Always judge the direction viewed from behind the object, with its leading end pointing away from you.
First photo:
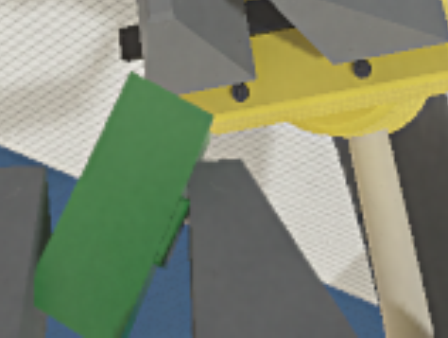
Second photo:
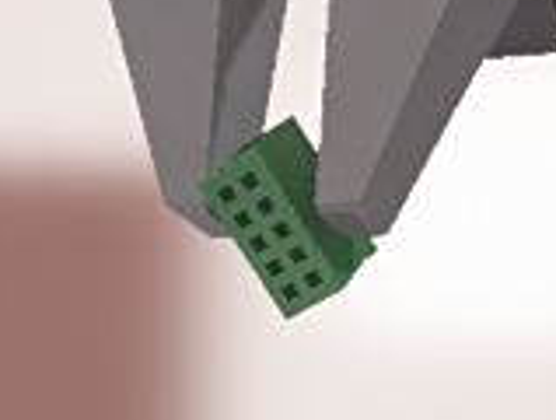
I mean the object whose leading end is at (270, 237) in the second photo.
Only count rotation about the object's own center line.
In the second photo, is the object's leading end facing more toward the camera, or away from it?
Toward

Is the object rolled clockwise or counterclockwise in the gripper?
Clockwise

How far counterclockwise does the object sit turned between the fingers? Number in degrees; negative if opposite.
-28
